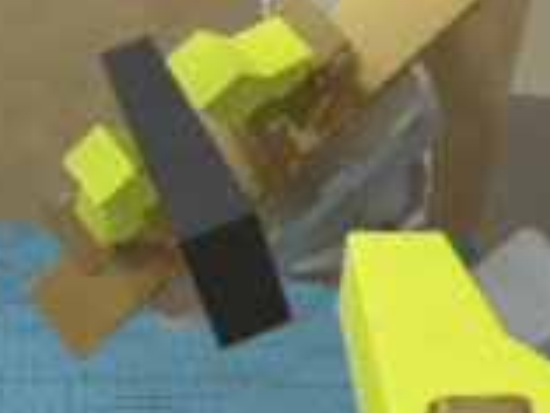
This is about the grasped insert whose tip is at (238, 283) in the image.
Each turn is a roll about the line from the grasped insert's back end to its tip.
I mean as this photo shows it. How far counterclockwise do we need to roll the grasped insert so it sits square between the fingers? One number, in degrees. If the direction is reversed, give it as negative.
24

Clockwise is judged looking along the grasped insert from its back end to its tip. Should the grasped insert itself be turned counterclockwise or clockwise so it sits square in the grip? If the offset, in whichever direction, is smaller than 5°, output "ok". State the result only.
Clockwise

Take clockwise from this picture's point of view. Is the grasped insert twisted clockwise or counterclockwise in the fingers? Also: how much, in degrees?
Clockwise, 24°

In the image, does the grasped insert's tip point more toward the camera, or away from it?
Toward
